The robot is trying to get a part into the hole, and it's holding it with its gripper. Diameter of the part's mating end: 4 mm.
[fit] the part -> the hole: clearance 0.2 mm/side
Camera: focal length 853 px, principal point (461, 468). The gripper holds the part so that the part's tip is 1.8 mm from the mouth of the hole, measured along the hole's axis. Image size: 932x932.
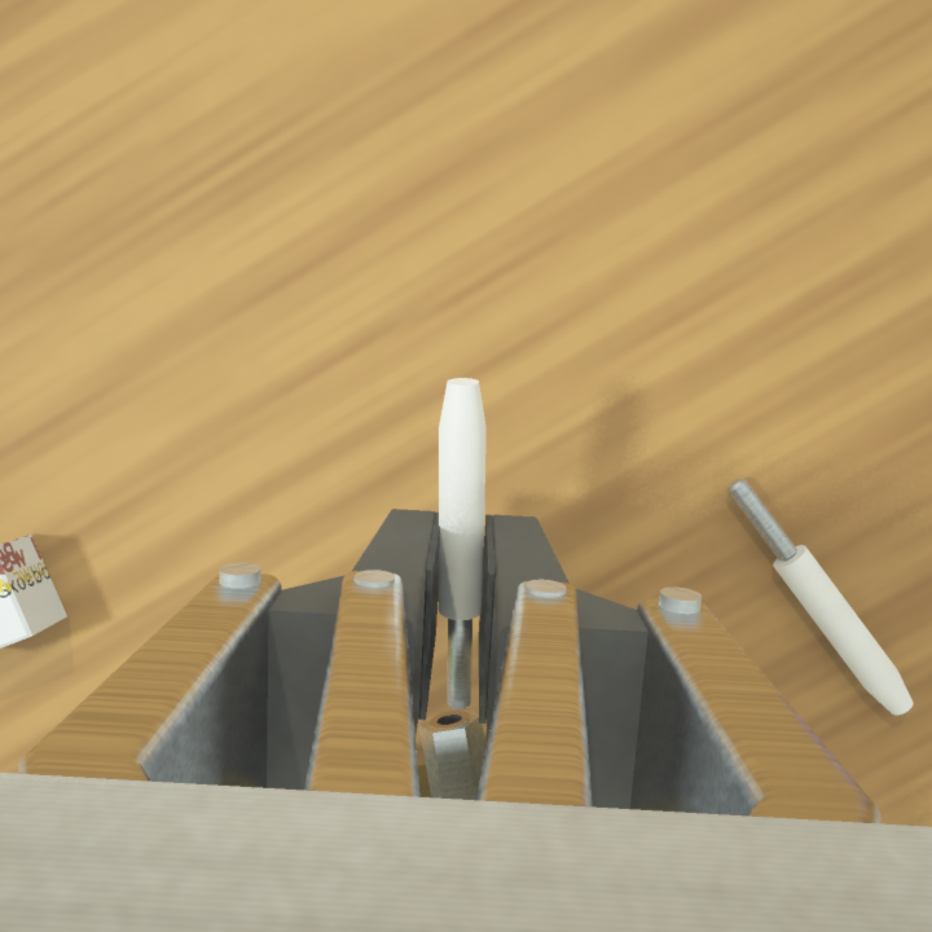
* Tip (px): (459, 704)
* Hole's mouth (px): (449, 719)
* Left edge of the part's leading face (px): (450, 705)
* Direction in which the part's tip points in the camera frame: [-0.01, 0.94, 0.33]
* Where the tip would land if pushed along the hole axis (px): (460, 715)
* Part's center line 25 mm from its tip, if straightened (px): (434, 559)
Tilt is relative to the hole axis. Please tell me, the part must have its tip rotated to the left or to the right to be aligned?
To the right.
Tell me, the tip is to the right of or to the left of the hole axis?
Right
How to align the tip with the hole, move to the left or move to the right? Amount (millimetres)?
2.0 mm left
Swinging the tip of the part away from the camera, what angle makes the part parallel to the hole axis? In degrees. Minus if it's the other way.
-15.1
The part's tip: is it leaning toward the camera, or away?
away
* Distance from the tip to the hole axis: 2.3 mm
